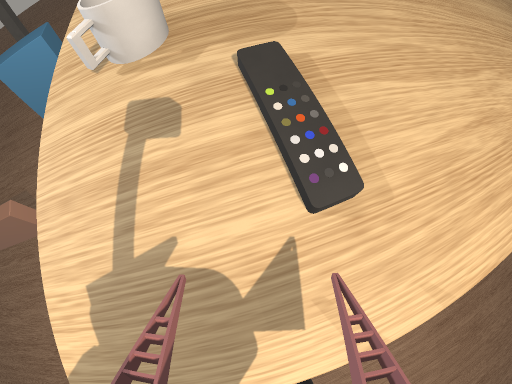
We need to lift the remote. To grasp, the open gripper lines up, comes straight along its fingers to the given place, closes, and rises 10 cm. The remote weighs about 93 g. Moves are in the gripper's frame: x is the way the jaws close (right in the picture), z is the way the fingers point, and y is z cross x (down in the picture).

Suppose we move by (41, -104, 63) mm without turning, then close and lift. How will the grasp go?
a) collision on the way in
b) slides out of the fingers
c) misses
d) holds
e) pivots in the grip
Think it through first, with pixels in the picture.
Open fingertips: (259, 49) and (389, 60)
Their height above the table: 83 mm
Way in: clear.
Between the pads: nothing. They close 84 mm to the side of it.
Answer: c
